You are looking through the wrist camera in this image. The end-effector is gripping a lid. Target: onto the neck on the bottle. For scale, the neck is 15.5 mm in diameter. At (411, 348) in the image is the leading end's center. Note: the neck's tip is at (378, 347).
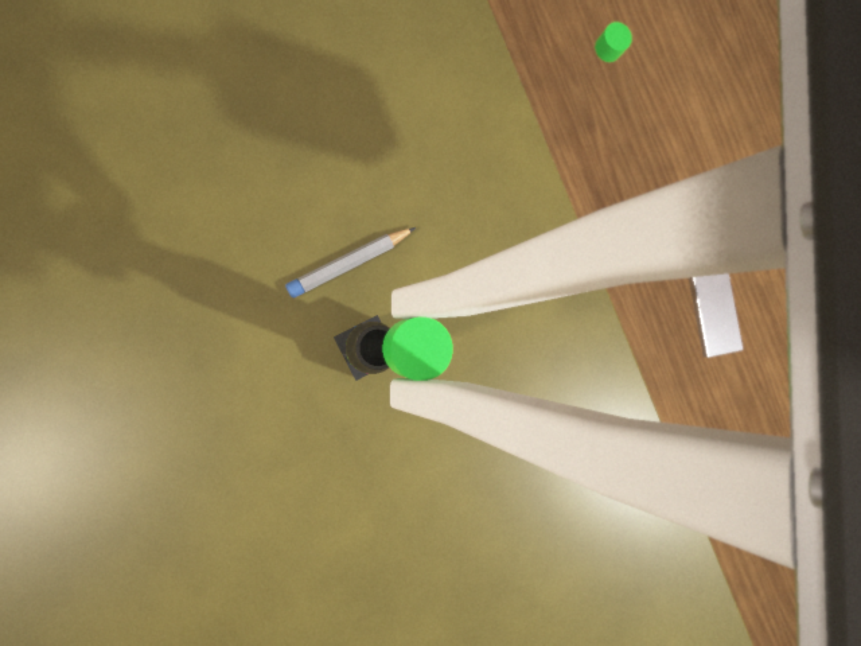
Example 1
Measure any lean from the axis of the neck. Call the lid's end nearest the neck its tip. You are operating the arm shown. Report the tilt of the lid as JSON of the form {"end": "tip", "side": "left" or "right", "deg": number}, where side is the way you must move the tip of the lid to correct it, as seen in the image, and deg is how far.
{"end": "tip", "side": "right", "deg": 6}

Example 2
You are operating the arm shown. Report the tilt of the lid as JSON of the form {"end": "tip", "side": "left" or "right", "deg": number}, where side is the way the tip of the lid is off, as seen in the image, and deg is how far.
{"end": "tip", "side": "left", "deg": 6}

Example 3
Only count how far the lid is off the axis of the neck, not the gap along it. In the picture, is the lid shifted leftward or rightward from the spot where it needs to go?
It's shifted rightward.

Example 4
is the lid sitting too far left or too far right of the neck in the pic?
too far right

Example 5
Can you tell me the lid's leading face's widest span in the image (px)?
59 px

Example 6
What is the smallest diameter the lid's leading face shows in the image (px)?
57 px

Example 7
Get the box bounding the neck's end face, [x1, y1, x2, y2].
[355, 325, 400, 370]

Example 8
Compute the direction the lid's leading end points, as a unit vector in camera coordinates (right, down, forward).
[-0.28, 0.03, 0.96]

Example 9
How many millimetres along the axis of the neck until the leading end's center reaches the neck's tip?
Hard to tell when looking along the axis: probably 0 to 12 mm. A look from the side would settle it.

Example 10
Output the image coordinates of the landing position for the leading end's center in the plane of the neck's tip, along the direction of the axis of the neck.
(408, 348)

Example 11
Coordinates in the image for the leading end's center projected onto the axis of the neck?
(379, 347)

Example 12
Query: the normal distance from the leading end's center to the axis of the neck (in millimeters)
10.6 mm
